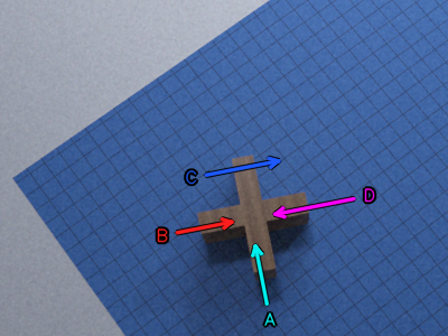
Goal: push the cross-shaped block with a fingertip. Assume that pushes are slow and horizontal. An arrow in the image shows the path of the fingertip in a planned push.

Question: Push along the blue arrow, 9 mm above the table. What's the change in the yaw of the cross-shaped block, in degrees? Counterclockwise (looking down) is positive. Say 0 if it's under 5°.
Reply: -43

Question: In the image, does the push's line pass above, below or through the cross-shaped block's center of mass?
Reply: Above it

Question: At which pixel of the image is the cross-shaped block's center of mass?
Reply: [254, 218]

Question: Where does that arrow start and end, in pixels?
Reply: From [206, 175] to [278, 161]
